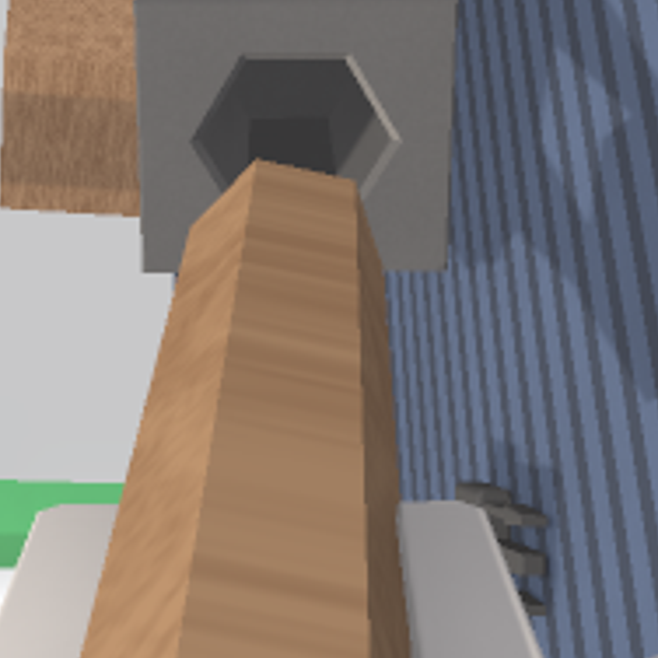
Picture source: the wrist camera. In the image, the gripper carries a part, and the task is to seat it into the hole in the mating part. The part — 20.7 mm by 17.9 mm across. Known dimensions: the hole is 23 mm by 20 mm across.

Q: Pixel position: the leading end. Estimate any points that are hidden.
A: (287, 244)

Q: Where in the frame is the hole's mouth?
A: (295, 141)

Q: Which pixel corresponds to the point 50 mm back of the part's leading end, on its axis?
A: (263, 519)

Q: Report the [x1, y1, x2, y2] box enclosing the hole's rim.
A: [204, 60, 386, 219]

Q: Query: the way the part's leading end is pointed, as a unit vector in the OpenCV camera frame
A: [0.04, -0.31, 0.95]

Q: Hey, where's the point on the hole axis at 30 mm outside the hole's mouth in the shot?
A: (303, 241)

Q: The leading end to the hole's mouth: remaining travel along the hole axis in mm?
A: 21.5 mm

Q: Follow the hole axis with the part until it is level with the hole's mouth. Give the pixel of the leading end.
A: (284, 172)

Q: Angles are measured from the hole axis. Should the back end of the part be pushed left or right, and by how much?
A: Right, 3°

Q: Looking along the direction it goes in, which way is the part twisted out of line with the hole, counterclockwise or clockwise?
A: It's twisted 12° clockwise out of line.

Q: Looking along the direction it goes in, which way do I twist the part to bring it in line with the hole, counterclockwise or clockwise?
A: Twist it 12° counterclockwise.

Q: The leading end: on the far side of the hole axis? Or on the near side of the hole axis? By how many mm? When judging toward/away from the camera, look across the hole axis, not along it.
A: far side, 3.8 mm

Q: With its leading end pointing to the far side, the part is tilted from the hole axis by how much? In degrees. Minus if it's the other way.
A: 0
